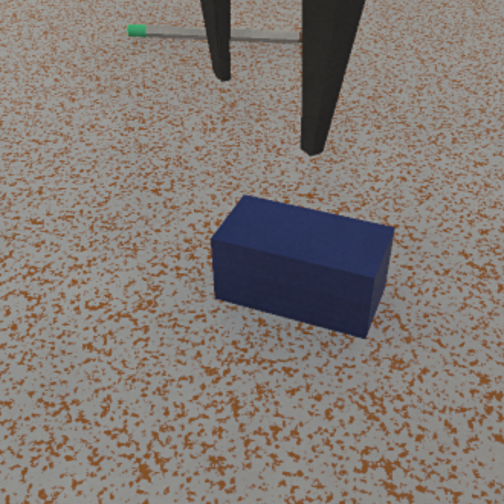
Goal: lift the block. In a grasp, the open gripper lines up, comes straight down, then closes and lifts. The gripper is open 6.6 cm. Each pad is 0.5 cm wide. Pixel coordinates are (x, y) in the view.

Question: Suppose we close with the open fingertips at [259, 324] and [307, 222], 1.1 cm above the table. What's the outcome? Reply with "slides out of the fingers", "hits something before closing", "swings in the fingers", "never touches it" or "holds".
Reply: holds
